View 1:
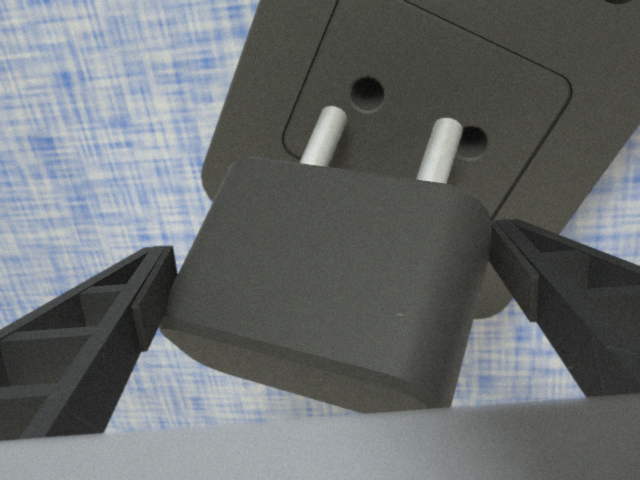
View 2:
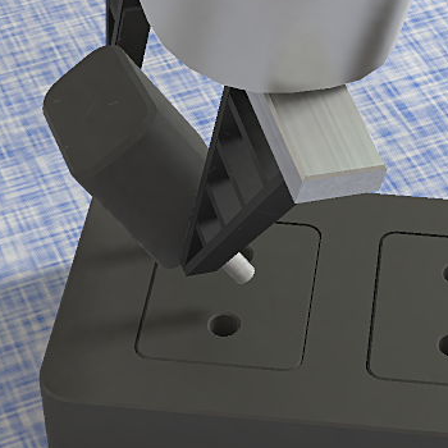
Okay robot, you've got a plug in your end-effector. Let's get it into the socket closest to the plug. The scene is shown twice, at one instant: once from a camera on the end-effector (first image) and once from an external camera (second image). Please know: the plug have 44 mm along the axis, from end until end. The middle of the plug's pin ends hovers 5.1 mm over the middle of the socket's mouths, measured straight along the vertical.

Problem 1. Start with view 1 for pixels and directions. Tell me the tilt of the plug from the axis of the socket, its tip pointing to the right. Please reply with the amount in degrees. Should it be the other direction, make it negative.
7
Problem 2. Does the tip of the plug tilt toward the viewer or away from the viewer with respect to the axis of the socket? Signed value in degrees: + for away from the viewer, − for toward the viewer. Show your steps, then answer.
If it were straight, the plug would be seen about 20° from end-on
It's seen about 54° from end-on
Its tail end leans 54 - 20 = 34° away from the viewer, so its tip points toward the viewer
Answer: -34
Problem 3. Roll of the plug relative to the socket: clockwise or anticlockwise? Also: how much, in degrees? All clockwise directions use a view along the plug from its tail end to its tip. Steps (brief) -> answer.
Across its tip, its midline runs from (324, 111) to (462, 126)
Matched to the socket, that would run from (323, 88) to (456, 148)
So it's rolled about 29° anticlockwise
Answer: 29° anticlockwise
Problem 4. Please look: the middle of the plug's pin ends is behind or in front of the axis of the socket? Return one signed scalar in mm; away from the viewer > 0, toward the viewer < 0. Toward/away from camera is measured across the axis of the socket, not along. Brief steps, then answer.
View 1: tip at (390, 118), socket at (418, 118)
View 2: tip at (232, 253), socket at (231, 288)
Let g be the gap along the axis, d the offset away from view 1's camera, and s the offset to the right in view 1
s ≈ -4.5 mm
In view 1 it looks 0.5 mm out along the axis: 0.33 g + 0.94 d + 0.06 s = 0.5
In view 2 it looks 6.9 mm out along the axis: 0.7 g - 0.08 d - 0.71 s = 6.9
Solving: g = 5.2 mm, d = -1.0 mm
Answer: -1.0
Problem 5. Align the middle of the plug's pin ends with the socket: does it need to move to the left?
no
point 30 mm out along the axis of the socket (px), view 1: (408, 198)
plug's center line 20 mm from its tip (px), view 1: (351, 224)
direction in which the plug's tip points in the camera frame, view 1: [0.33, -0.84, 0.42]
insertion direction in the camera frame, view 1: [0.17, -0.48, 0.86]
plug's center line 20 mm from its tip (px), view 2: (171, 188)
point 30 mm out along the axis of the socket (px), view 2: (227, 174)
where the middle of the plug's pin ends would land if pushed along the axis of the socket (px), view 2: (233, 271)
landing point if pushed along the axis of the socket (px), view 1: (393, 108)
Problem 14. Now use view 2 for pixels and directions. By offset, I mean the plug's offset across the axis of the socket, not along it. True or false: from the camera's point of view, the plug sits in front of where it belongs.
False
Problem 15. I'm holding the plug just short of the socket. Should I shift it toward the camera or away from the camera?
I should shift it toward the camera.
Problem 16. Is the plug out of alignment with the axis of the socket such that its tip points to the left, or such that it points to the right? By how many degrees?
34° right
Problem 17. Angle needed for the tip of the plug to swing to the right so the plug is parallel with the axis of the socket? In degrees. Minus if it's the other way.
-34
